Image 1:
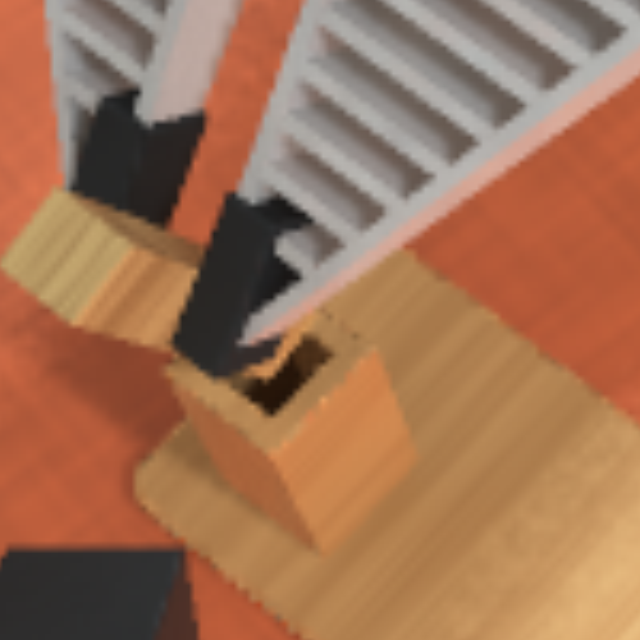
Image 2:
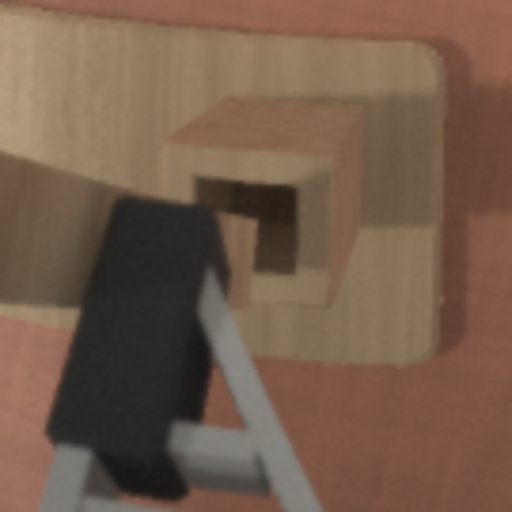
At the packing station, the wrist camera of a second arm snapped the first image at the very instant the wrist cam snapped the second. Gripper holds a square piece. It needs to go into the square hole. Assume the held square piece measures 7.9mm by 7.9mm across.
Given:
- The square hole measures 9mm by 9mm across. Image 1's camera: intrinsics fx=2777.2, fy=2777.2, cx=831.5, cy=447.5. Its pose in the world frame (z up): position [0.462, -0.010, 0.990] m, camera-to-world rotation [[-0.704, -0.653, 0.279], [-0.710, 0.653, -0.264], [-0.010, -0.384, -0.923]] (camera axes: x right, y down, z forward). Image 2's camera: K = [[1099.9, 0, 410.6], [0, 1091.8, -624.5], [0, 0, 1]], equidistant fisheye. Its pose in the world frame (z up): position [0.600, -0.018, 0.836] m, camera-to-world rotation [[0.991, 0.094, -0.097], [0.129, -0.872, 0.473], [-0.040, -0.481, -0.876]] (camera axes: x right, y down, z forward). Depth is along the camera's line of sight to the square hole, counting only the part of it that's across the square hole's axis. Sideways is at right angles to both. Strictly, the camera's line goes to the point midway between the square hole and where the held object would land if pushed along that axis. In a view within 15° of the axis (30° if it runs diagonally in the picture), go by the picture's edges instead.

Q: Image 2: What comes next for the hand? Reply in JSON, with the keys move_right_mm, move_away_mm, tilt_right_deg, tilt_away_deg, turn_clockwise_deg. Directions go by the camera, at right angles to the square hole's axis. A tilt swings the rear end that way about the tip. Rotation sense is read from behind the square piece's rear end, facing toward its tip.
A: {"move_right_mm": 1.0, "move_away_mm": -1.1, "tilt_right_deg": 16, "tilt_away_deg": 12, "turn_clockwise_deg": 0}

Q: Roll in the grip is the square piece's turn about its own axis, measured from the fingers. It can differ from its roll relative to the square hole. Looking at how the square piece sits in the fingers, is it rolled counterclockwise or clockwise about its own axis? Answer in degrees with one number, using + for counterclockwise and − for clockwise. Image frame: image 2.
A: -1.2
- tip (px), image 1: (262, 323)
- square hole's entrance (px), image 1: (268, 358)
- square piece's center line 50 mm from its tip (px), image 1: (70, 257)
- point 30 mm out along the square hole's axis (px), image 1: (203, 221)
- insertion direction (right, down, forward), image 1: [0.01, 0.38, 0.92]
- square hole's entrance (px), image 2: (245, 227)
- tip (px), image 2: (205, 259)
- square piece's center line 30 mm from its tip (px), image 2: (32, 232)
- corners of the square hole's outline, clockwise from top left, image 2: (195, 177), (297, 186), (295, 276), (193, 266)
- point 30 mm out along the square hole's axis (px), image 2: (158, 339)
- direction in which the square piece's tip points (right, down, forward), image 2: [0.16, 0.73, 0.67]
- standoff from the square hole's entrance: 9.6 mm
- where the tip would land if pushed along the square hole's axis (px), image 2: (228, 230)
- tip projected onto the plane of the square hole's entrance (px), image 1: (281, 364)
